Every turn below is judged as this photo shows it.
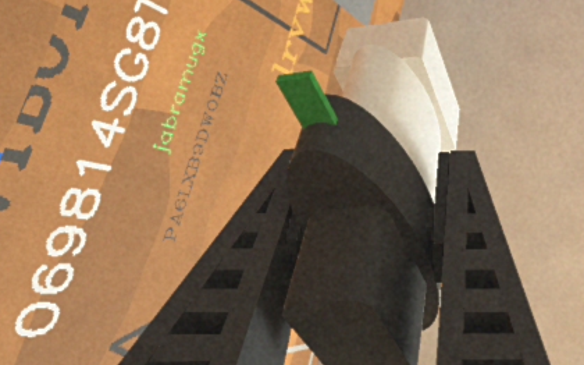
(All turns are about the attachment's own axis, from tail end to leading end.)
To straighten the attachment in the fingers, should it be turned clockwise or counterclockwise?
clockwise
